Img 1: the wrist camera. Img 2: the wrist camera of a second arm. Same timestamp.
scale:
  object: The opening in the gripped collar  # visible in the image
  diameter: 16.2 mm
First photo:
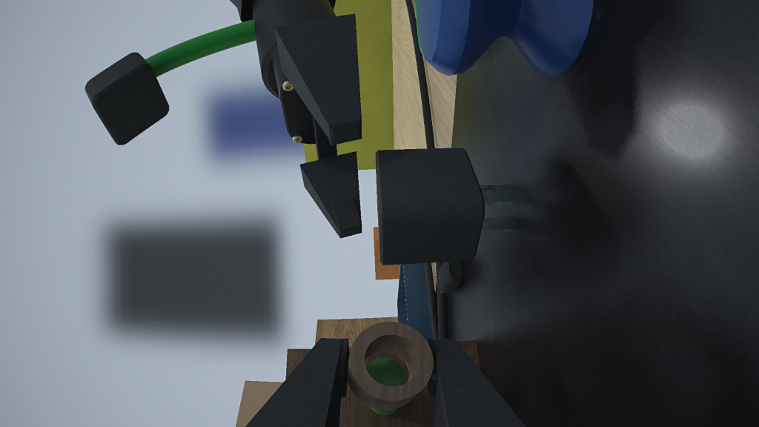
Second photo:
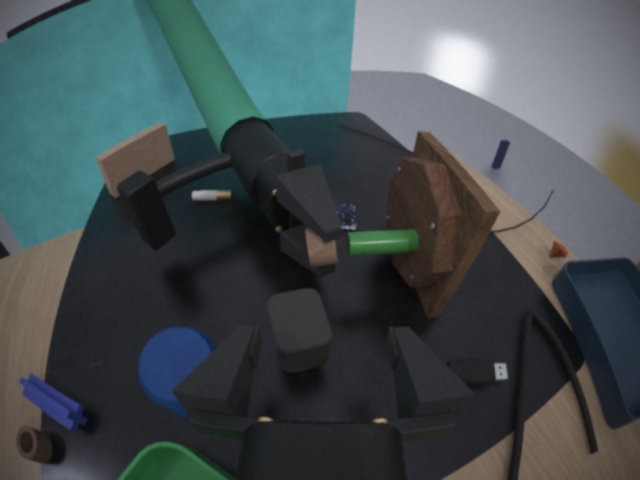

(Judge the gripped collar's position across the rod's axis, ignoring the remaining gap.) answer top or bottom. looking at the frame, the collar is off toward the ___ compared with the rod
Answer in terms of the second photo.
top
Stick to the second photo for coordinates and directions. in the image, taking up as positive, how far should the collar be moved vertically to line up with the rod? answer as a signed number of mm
-0.9 mm
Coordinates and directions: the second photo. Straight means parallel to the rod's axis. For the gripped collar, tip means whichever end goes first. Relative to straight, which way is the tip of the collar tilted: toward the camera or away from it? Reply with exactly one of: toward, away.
toward
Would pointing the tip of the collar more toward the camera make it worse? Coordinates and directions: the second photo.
Yes
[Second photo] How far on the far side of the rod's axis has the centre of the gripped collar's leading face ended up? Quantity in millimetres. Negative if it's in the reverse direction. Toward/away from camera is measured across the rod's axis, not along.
0.9
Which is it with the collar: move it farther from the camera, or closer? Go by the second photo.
Move it closer to the camera, 0.9 mm.
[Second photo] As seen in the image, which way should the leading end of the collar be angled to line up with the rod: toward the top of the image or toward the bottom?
bottom
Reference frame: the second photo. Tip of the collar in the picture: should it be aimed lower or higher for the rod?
lower
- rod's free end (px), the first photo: (384, 376)
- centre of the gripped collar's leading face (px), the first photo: (384, 374)
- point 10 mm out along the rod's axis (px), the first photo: (384, 369)
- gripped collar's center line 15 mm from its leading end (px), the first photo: (391, 361)
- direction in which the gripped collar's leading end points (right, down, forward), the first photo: [-0.12, 0.62, 0.77]
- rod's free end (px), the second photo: (347, 244)
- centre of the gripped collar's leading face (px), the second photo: (334, 243)
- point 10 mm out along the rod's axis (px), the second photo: (332, 245)
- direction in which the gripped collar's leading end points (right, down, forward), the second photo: [0.99, -0.15, 0.00]
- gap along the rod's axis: 8.4 mm
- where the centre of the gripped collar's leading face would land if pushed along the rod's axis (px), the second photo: (347, 242)
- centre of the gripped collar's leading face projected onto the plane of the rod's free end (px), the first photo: (384, 380)
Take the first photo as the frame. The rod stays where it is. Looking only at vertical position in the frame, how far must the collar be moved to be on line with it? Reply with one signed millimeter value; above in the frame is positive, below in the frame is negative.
+1.3 mm
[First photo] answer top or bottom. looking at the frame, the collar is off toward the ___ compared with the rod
bottom
